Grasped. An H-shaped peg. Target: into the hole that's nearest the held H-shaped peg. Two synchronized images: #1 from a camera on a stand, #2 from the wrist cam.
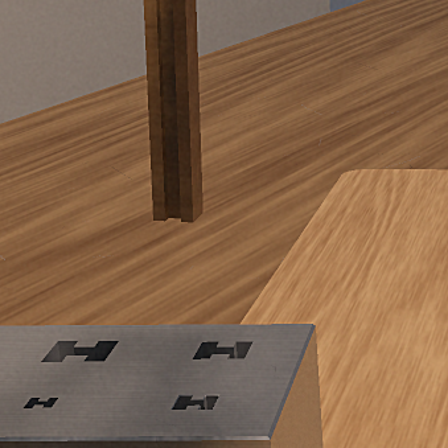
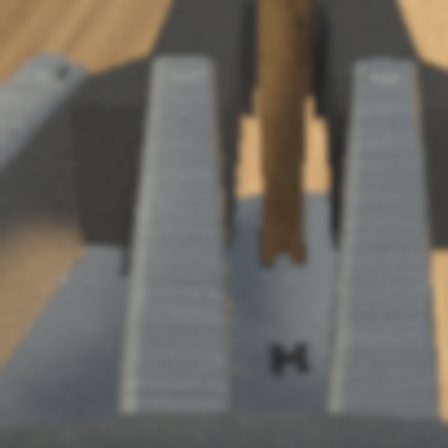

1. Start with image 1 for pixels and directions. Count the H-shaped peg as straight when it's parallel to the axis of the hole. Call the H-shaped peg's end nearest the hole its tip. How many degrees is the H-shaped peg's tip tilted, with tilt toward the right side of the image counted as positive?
-2.9°
